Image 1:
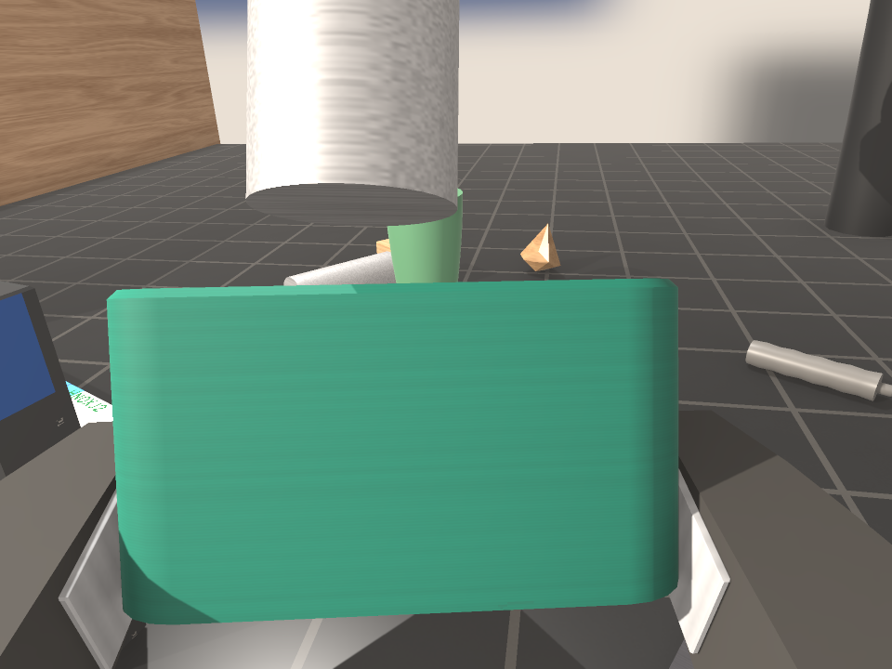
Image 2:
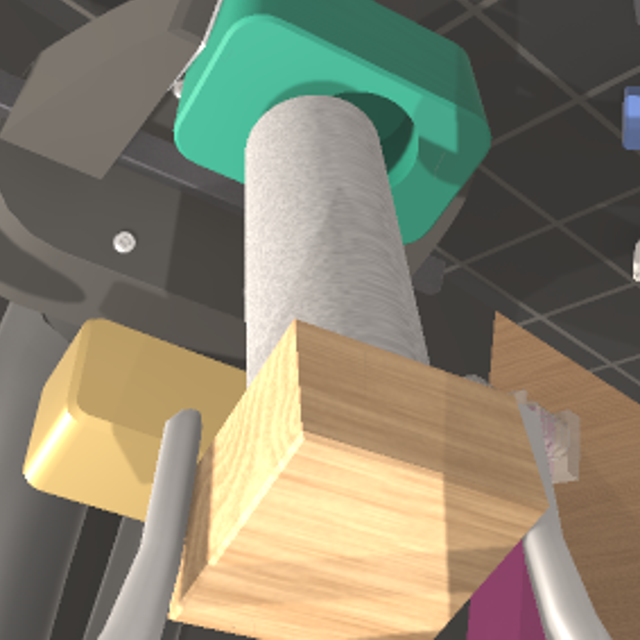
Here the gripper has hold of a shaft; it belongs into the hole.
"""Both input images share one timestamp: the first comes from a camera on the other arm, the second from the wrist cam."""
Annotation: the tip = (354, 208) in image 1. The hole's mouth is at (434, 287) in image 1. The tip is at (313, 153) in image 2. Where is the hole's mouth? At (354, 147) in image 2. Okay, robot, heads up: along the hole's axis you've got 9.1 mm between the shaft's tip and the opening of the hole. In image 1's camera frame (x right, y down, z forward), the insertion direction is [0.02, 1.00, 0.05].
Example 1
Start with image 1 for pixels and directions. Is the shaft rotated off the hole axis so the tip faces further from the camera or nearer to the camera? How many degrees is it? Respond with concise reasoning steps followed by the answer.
Tip at (354, 208)
20 mm back along its center line: (355, 32)
If it were straight, that would be at (348, 28)
The difference has a component of 3.9 px further from the camera
At about 3.95 px/mm, that's 3.9 / 3.95 = 1.0 mm
Its back end leans asin(1.0 / 20) = 3° that way, so its tip points nearer to the camera
So: 3° nearer
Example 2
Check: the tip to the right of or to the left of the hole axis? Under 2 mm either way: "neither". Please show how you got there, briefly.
Tip at (354, 208), hole at (434, 287)
Gap along the axis ≈ 9.1 mm
Pushed straight in, it lands at (356, 288)
Its miss has a component of 78.3 px to the left
Scale that way ≈ 8.75 px/mm
Offset = 78.3 / 8.75 = 8.9 mm
So: Left
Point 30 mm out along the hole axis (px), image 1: (428, 18)
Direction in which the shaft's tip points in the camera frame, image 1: [-0.01, 1.00, 0.00]
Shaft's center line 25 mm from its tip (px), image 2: (323, 240)
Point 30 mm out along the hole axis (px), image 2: (362, 249)
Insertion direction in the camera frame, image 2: [-0.10, -0.51, 0.85]
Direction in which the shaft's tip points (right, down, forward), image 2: [-0.15, -0.49, 0.86]
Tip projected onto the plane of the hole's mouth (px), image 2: (313, 126)
